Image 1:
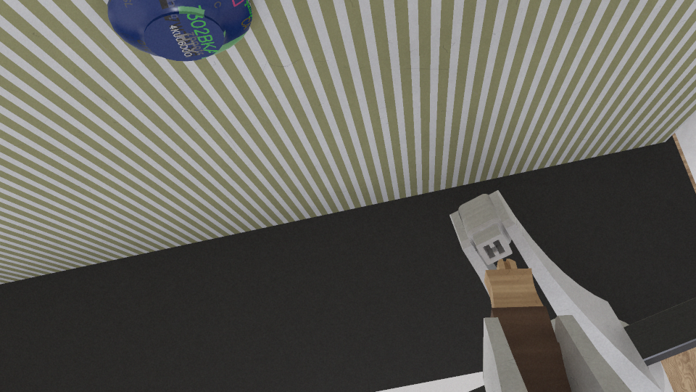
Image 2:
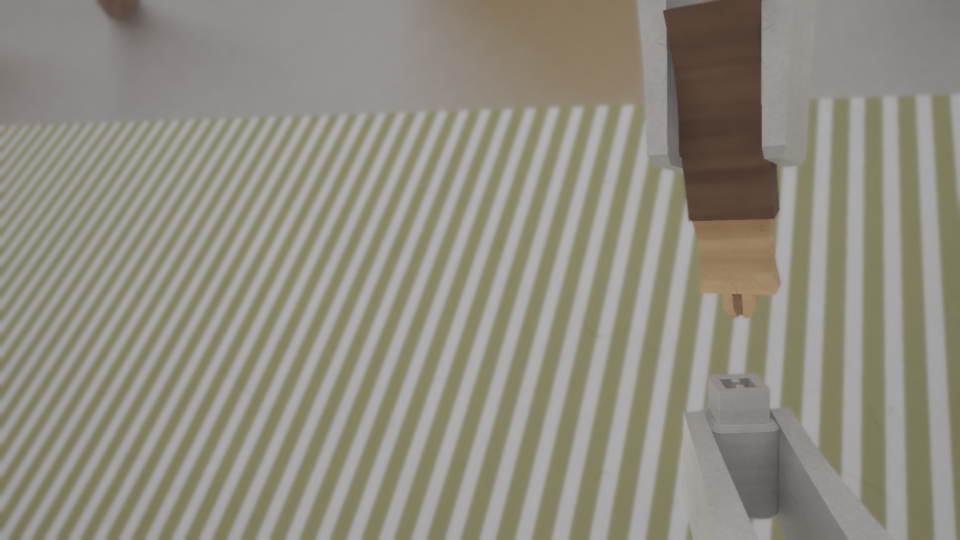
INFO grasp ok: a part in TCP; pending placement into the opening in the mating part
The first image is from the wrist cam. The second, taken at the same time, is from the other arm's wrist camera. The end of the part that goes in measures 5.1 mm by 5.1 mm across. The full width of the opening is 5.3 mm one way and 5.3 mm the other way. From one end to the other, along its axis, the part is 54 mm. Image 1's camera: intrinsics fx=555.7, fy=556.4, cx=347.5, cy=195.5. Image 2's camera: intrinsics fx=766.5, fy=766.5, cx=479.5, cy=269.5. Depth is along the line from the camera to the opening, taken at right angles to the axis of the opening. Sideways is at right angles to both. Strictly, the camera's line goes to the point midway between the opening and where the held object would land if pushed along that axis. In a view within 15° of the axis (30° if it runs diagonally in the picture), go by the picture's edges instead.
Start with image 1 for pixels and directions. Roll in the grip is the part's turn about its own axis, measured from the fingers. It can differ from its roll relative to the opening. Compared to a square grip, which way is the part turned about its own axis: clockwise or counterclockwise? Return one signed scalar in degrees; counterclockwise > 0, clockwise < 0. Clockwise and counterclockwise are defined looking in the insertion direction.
0
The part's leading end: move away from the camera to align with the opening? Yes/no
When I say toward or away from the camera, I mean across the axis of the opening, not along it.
yes
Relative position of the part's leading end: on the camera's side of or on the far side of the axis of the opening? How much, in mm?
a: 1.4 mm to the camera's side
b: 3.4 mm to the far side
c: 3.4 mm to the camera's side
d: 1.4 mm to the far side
c
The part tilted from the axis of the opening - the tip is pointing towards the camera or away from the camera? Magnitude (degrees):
8° towards
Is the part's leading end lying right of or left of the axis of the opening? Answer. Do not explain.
right
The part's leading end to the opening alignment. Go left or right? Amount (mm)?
1.2 mm left
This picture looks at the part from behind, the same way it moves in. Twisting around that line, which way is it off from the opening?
Clockwise.
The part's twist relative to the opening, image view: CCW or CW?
CW
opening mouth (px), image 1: (494,249)
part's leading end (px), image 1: (504,262)
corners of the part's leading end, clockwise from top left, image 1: (499,259), (509,258), (508,265), (498,266)
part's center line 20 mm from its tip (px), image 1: (518,317)
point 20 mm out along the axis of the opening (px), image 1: (510,290)
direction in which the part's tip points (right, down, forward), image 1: [0.02, -0.64, 0.77]
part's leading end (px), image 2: (742,314)
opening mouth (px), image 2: (737,382)
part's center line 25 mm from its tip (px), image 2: (730,179)
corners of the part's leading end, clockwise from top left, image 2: (735,310), (752,311), (749,317), (731,317)
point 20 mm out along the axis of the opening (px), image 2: (737,272)
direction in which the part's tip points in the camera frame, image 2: [0.19, 0.93, 0.31]
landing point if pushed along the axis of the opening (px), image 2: (742,375)
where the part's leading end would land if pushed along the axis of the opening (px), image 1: (494,240)
